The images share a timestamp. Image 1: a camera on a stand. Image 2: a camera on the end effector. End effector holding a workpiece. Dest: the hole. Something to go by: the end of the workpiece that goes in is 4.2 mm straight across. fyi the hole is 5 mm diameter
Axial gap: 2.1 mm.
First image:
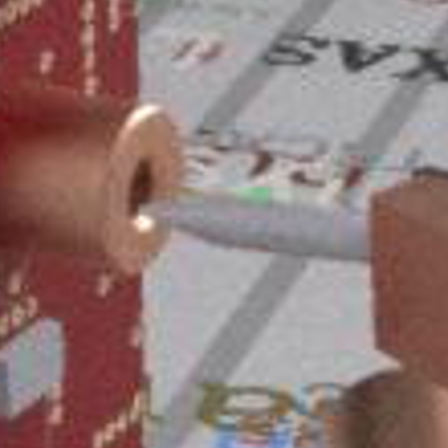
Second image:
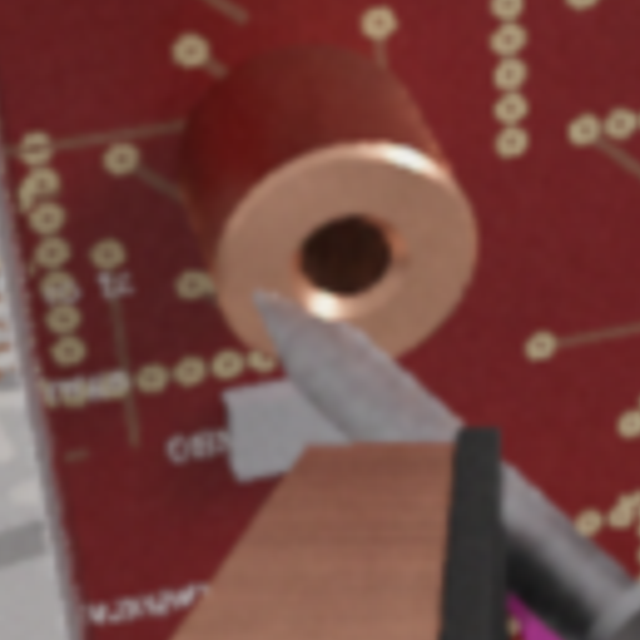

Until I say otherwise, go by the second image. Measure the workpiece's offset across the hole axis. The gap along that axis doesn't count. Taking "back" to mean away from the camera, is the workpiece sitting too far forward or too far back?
too far forward

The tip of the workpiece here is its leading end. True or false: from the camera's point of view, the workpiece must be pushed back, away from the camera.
True

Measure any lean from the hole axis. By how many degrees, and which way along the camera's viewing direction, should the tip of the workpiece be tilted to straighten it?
9.7° away from the camera

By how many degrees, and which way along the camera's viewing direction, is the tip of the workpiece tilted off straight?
9.7° toward the camera

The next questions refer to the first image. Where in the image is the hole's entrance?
[147, 191]

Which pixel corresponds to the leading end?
[139, 210]

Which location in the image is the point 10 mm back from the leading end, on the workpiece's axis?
[263, 225]

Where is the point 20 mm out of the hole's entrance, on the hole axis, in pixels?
[370, 234]

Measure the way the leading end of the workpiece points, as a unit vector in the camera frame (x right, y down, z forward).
[-0.99, -0.12, -0.03]

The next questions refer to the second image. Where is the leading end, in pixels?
[257, 295]

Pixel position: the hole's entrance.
[349, 266]

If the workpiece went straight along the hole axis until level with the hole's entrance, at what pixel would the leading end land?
[249, 273]

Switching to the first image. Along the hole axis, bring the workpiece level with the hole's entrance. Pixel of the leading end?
[115, 205]
